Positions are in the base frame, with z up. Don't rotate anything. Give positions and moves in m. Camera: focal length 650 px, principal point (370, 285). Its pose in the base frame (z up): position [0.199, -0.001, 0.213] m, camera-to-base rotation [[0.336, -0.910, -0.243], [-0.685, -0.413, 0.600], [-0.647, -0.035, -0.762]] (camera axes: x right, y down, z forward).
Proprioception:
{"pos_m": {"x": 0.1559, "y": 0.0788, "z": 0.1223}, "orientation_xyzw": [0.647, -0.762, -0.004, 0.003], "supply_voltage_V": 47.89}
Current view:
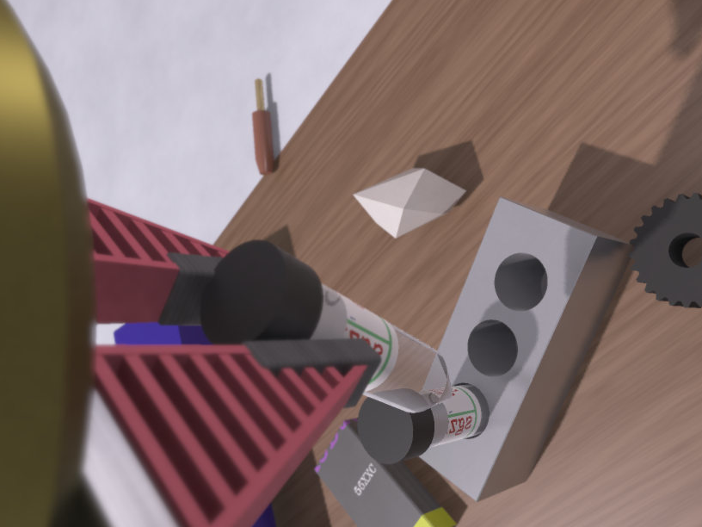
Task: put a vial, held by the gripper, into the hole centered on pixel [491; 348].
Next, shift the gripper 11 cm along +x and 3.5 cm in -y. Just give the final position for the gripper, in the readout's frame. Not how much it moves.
{"x": 0.2659, "y": 0.0438, "z": 0.1223}
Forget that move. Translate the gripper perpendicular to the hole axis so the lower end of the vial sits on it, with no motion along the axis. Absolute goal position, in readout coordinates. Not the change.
{"x": 0.1599, "y": 0.0919, "z": 0.1223}
